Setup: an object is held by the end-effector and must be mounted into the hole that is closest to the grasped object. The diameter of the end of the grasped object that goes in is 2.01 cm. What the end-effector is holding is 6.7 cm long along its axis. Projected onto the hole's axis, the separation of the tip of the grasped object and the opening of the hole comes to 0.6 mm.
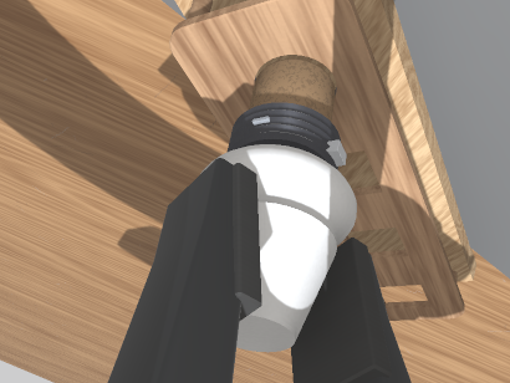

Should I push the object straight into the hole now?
Yes. It's lined up and straight, so push it straight in.
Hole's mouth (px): (295,86)
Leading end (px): (294,88)
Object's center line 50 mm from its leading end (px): (264,260)
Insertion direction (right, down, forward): [0.19, -0.85, 0.48]
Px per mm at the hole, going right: 4.0
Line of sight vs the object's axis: 45°
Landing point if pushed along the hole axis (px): (295,86)
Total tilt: 0°
